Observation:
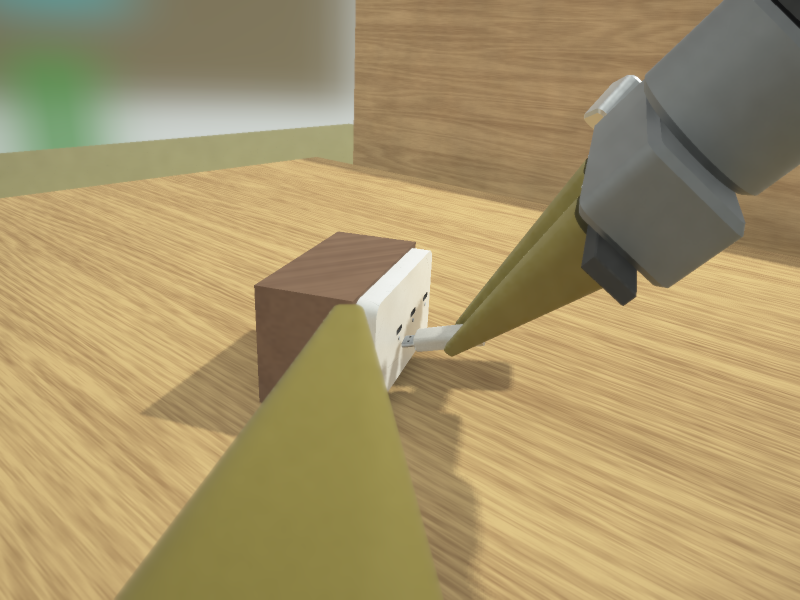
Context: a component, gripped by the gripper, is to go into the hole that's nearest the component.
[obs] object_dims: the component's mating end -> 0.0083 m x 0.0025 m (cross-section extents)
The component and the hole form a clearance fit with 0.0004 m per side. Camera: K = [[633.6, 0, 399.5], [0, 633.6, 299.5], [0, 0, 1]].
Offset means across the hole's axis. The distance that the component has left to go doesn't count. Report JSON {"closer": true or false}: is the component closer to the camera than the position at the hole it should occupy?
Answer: {"closer": false}
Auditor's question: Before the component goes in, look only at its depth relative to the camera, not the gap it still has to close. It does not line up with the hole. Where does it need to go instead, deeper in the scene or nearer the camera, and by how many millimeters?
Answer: Nearer the camera, 4.4 mm
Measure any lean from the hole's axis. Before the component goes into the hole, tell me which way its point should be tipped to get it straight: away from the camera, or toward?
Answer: Toward
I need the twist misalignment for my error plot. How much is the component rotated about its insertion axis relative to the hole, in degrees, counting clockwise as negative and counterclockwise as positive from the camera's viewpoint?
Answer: 10°
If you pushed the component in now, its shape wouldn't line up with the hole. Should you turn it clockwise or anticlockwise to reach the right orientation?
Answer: Turn it clockwise.
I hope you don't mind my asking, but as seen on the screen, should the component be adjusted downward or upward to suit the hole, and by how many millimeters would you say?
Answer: Upward, 5.3 mm
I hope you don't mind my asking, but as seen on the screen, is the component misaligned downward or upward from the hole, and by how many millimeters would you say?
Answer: Downward, 5.3 mm
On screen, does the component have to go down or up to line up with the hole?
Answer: Up
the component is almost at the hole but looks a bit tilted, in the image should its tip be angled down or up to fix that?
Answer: its tip should be angled up.
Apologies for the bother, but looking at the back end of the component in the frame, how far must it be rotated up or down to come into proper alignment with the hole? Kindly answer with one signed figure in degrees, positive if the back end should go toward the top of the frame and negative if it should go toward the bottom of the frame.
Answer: -15°
